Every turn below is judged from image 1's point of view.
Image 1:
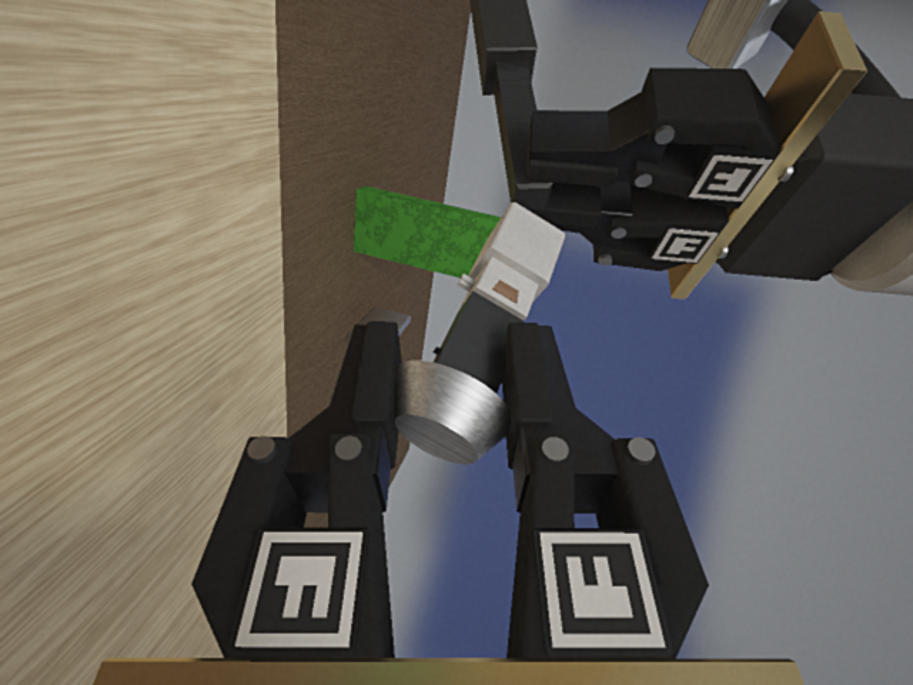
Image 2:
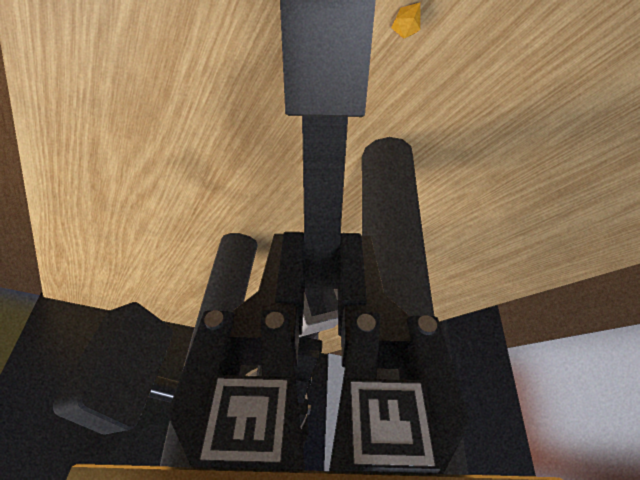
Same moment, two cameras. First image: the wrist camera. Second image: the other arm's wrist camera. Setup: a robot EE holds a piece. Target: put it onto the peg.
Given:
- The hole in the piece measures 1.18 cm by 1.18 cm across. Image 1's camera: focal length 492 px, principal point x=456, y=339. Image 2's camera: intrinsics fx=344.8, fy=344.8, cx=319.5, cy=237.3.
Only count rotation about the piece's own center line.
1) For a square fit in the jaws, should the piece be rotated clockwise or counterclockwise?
counterclockwise

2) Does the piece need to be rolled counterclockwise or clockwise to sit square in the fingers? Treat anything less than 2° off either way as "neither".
counterclockwise

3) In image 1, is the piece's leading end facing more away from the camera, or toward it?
away
